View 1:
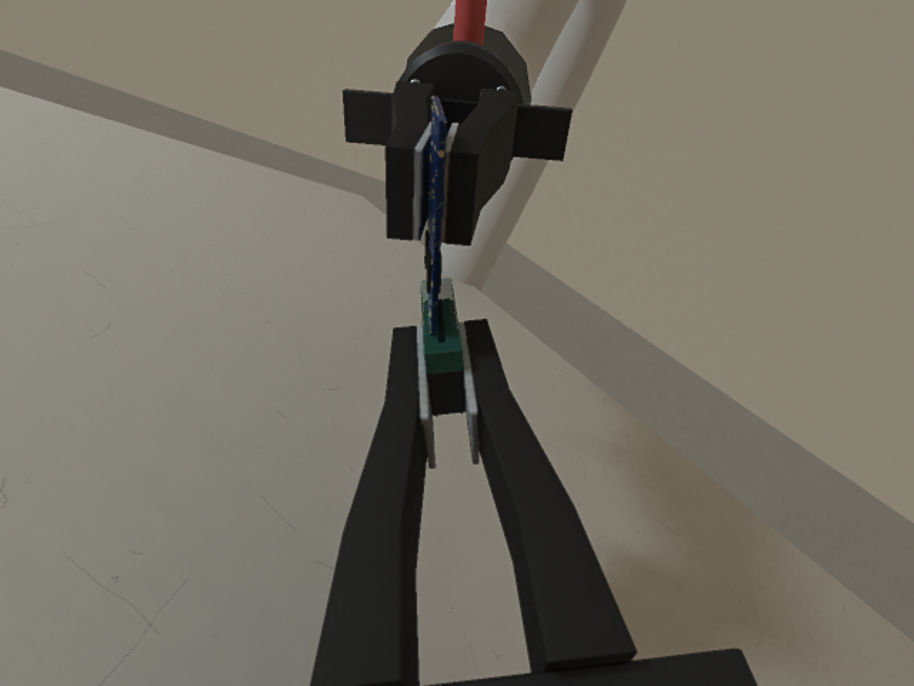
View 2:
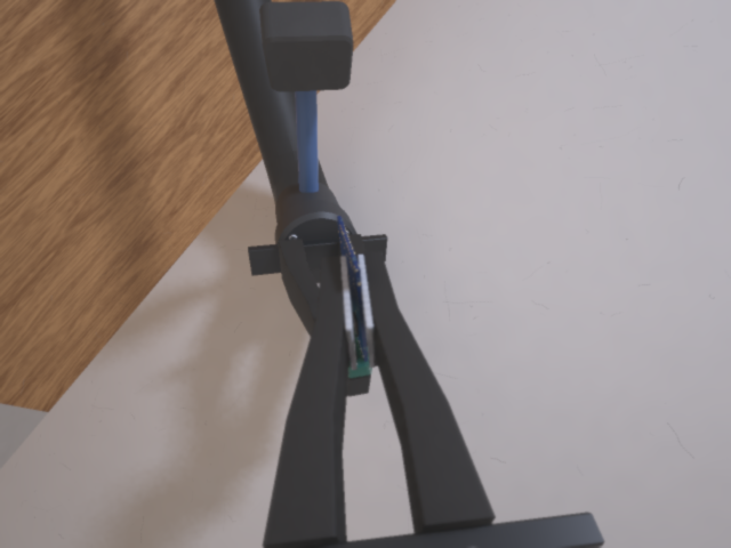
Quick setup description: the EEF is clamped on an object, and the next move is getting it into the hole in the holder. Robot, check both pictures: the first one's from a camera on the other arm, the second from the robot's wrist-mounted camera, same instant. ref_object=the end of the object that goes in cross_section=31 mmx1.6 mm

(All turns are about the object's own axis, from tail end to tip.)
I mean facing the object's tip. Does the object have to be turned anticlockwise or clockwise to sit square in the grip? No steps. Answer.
Anticlockwise
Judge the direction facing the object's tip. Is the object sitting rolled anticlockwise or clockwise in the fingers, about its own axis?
Clockwise
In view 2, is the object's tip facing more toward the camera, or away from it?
Away
